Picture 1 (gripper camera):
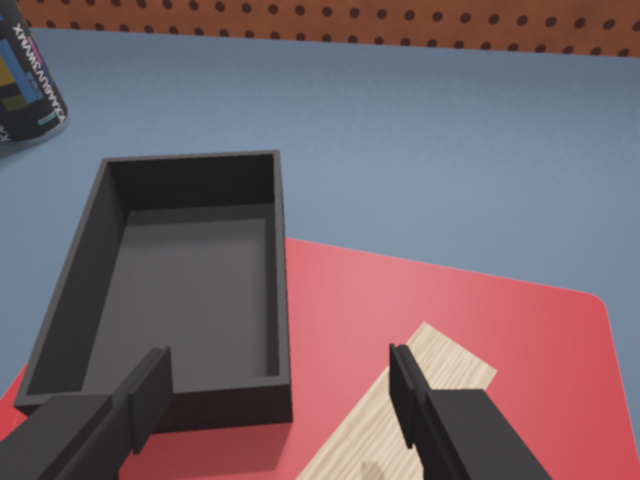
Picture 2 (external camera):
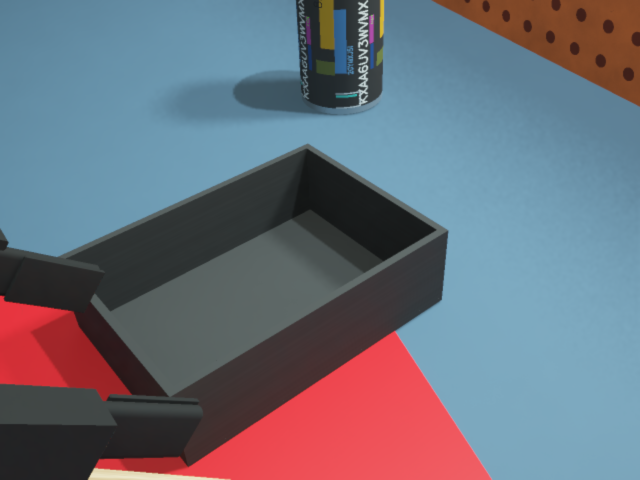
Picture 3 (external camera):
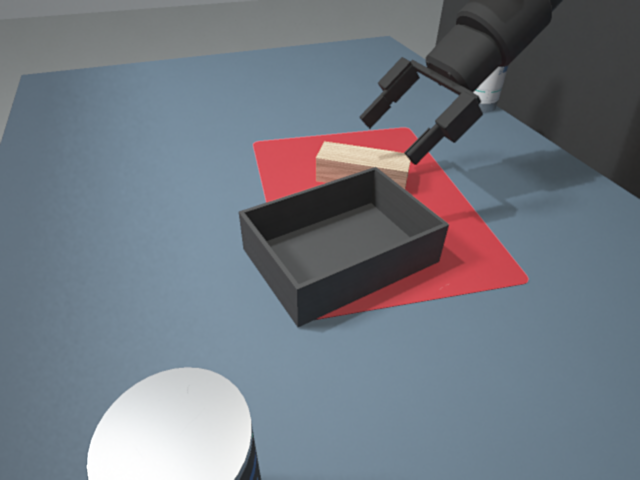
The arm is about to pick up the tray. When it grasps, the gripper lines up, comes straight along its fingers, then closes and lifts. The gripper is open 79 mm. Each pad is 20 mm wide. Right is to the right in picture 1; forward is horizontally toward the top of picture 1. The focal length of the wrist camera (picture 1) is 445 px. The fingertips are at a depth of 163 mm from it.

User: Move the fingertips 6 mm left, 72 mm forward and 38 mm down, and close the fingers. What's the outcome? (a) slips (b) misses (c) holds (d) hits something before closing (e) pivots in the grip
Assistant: c

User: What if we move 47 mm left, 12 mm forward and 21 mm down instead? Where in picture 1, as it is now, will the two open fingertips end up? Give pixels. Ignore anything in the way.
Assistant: [77, 366] and [267, 363]

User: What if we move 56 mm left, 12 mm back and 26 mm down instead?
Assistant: [39, 429] and [242, 425]
